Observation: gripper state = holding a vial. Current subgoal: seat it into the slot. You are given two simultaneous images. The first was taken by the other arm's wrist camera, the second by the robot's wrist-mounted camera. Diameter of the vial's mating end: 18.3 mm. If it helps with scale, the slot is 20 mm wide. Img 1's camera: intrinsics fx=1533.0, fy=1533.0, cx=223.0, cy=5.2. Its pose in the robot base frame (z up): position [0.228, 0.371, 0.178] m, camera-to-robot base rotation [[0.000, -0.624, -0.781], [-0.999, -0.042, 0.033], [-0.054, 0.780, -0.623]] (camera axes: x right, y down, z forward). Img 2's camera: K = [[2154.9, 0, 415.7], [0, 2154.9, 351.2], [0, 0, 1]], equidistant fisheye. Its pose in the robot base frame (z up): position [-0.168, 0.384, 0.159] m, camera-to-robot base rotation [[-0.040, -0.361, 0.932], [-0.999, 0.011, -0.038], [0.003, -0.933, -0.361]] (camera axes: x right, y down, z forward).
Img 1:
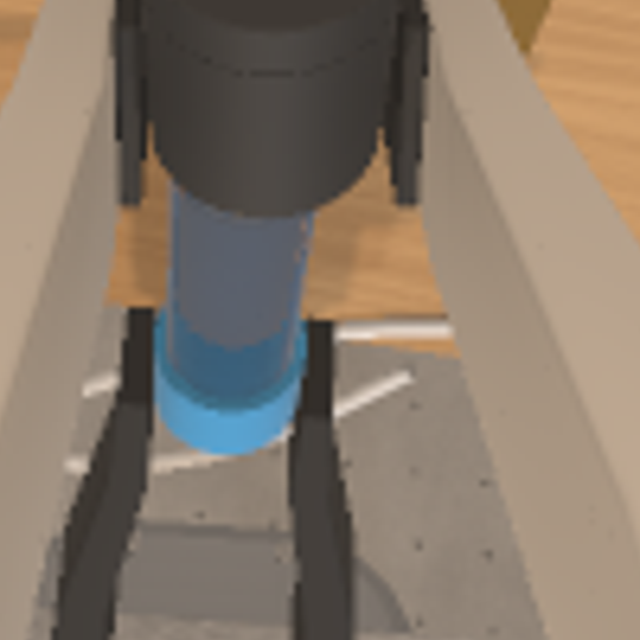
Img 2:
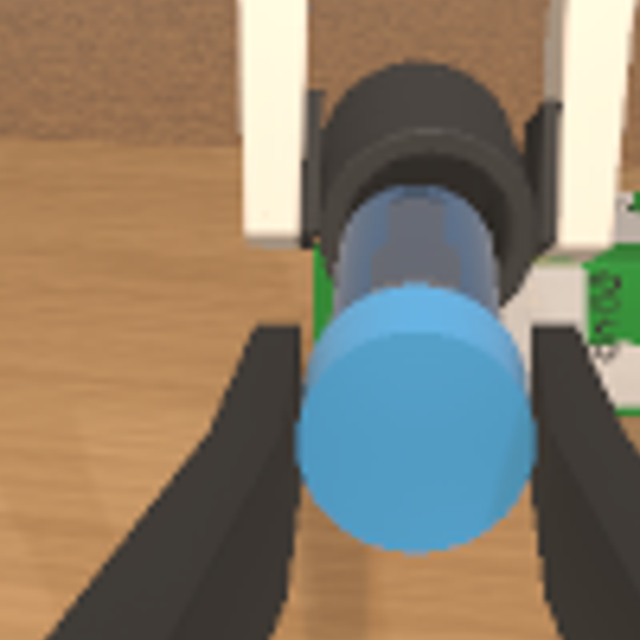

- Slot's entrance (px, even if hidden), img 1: (264, 119)
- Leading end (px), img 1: (247, 157)
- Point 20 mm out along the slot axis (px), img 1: (261, 207)
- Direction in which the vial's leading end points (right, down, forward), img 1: [0.04, -0.65, -0.76]
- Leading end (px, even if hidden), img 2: (416, 257)
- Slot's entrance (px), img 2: (429, 235)
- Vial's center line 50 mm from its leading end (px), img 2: (416, 408)
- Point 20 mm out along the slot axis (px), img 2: (437, 292)
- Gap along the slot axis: 8.3 mm
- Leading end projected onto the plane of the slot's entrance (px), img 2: (413, 235)
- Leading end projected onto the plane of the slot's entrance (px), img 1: (248, 118)

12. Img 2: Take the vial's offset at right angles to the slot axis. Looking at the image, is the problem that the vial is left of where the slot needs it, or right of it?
It's left of it.

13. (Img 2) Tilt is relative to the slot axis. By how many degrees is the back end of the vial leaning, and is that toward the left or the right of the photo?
2.0°, toward the left.

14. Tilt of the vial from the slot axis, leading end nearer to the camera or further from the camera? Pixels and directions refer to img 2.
Further
